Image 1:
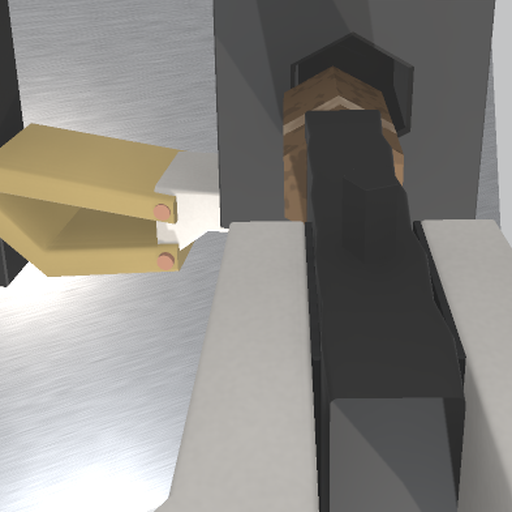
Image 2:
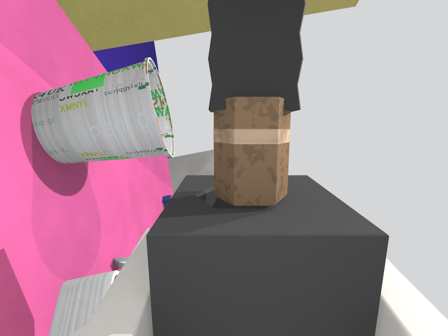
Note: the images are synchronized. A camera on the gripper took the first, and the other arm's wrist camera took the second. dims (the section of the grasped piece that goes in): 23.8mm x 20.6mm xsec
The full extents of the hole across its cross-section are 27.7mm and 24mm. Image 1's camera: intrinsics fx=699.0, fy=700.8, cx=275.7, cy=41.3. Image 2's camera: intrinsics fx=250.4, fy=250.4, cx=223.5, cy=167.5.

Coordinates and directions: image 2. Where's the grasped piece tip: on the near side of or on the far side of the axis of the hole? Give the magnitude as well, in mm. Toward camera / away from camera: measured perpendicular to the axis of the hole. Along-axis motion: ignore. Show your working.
Image 2: tip at (250, 196), hole at (238, 194)
Image 1: tip at (332, 116), hole at (351, 98)
Let g be the gap along the axis, d the offset away from image 2's camera, and s the offset to the right in image 2
s ≈ 4.2 mm
In image 2 it looks -0.6 mm out along the axis: 0.95 g + 0.31 d - 0.01 s = -0.6
In image 1 it looks -4.5 mm across the axis (right is positive): 0.98 d - 0.21 s = -4.5
Solving: g = 0.6 mm, d = -3.7 mm
Final answer: 3.7 mm to the near side
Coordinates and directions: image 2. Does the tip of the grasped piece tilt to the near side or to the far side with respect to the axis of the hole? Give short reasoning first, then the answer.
If it were straight, the grasped piece would be seen about 72° from end-on
It's seen about 74° from end-on
Its back end leans 74 - 72 = 2° to the far side, so its tip points to the near side
Final answer: Near side
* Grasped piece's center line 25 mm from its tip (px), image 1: (341, 172)
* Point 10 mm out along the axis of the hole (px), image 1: (353, 117)
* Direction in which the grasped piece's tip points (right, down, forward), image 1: [0.01, -0.31, 0.95]
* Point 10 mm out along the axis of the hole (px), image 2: (238, 165)
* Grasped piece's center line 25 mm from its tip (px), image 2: (252, 118)
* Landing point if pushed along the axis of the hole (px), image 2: (250, 198)
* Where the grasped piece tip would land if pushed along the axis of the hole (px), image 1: (331, 115)
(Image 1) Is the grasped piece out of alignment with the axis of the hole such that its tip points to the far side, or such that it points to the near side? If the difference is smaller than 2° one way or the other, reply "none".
none
